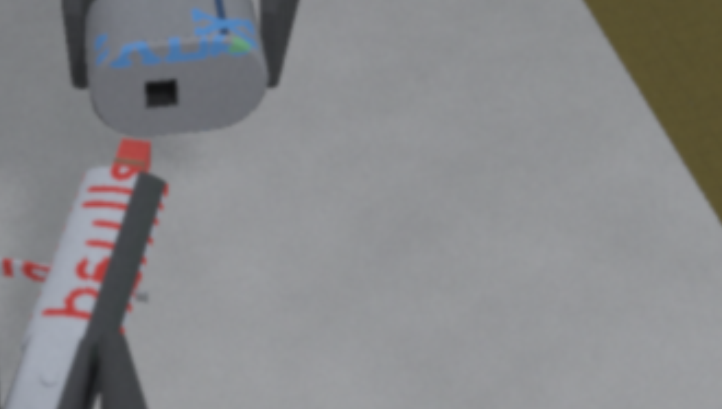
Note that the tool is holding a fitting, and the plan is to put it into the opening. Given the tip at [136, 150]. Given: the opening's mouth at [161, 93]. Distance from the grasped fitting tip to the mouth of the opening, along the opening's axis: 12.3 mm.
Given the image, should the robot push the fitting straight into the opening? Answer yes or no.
No. Tilt the fitting's back end 16 deg right, pivoting on its tip. Roll it 3 deg counterclockwise, as seen from its back end. Move the fitting 4.4 mm right. Then guide it straight in.
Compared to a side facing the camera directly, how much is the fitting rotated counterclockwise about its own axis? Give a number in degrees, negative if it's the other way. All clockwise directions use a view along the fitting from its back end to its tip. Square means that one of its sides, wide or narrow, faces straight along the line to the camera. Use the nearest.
16
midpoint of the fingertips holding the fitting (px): [49, 382]
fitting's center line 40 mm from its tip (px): [64, 362]
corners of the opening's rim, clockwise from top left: [144, 82], [176, 79], [178, 105], [146, 108]
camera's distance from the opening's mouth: 19.4 cm
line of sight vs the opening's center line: 37 deg
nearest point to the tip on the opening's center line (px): [168, 149]
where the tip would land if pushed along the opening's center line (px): [131, 95]
